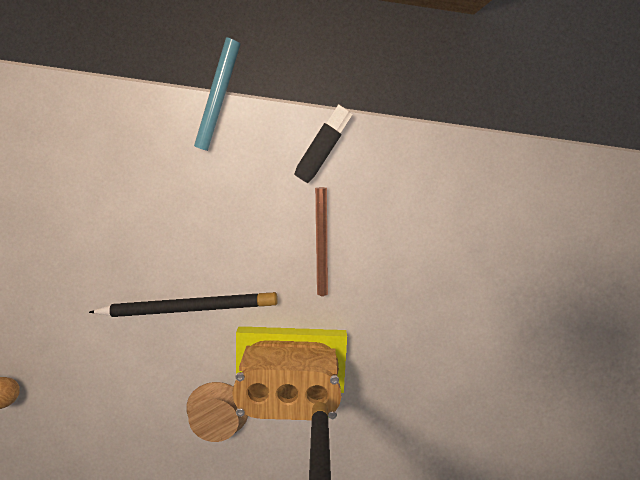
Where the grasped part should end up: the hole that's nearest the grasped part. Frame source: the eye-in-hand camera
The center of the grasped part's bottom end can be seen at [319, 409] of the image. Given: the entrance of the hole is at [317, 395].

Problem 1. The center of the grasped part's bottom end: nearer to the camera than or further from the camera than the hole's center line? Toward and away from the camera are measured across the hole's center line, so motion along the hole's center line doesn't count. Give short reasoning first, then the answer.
Leading end at [319, 409], hole at [317, 395]
Gap along the axis ≈ 17.3 mm
Pushed straight in, it lands at [319, 392]
Its miss has a component of 2.7 px nearer to the camera
Scale that way ≈ 1.29 px/mm
Offset = 2.7 / 1.29 = 2.1 mm
=> nearer
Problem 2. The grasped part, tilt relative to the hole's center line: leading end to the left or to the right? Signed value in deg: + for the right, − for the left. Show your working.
Leading end at [319, 409]
50 mm back along its center line: [319, 449]
If it were straight, that would be at [320, 470]
The difference has a component of 0.4 px to the left
At about 1.92 px/mm, that's 0.4 / 1.92 = 0.2 mm
Its back end leans asin(0.2 / 50) = 0° that way
=> 0
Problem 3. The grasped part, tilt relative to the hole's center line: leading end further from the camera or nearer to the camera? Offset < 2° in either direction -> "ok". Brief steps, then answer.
Leading end at [319, 409]
50 mm back along its center line: [319, 449]
If it were straight, that would be at [320, 470]
The difference has a component of 19.3 px nearer to the camera
At about 1.62 px/mm, that's 19.3 / 1.62 = 11.9 mm
Its back end leans asin(11.9 / 50) = 14° that way, so its leading end points further from the camera
=> further
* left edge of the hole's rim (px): [306, 395]
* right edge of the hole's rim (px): [327, 395]
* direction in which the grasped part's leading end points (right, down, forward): [0.00, 0.00, 1.00]
